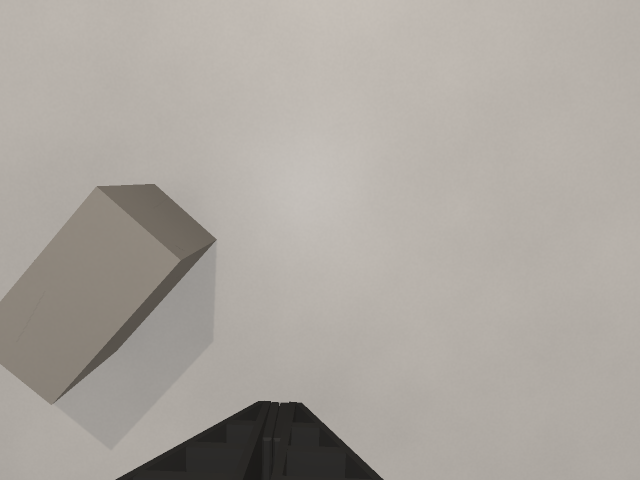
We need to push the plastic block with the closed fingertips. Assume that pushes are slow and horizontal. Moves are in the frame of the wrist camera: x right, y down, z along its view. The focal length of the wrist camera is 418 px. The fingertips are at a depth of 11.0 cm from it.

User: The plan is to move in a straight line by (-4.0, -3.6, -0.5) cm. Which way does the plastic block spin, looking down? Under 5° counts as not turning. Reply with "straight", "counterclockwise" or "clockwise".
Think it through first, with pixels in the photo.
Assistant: The push goes from (279, 430) to (117, 297).
In the photo, it goes mostly left.
The center of mass is at (108, 283). Projected to the push's height, it's at (116, 279).
The push's line passes below the center of mass.
Pushing left, below the center of mass, turns it clockwise.
Answer: clockwise
